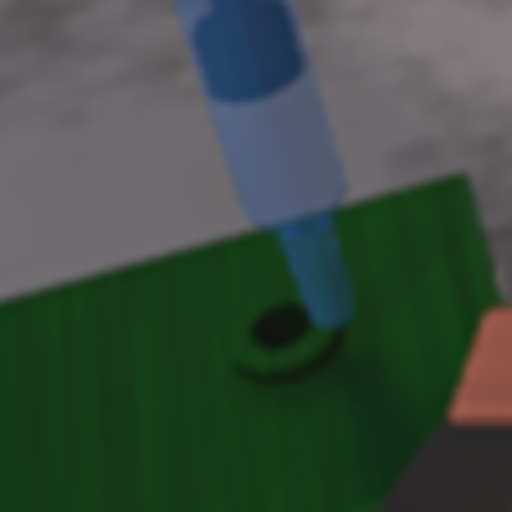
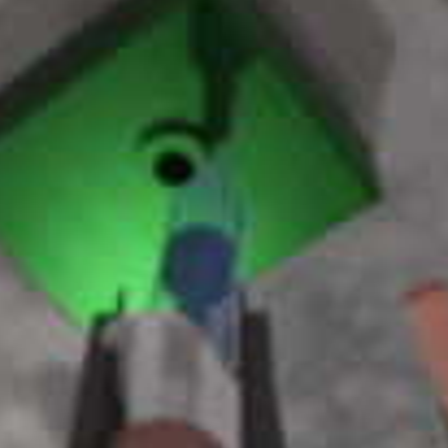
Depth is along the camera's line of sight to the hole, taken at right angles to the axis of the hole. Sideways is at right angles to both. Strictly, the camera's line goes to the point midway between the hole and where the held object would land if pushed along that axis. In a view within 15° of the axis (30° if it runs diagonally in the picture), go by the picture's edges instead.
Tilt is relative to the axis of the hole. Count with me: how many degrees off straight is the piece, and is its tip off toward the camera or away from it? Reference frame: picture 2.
5 degrees, away from the camera.
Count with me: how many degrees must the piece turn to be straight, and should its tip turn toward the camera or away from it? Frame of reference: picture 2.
5 degrees, toward the camera.
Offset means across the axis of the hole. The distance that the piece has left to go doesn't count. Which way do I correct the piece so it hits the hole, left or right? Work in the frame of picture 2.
left
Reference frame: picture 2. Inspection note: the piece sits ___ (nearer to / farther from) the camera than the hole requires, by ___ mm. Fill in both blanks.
Nearer to, 2 mm
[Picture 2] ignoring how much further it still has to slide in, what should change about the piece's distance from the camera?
make it farther
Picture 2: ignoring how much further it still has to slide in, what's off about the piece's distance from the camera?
it's too close
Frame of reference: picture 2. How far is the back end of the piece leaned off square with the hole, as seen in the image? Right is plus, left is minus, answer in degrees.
-4°
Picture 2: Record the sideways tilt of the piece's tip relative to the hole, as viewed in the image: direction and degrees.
Right, 4°
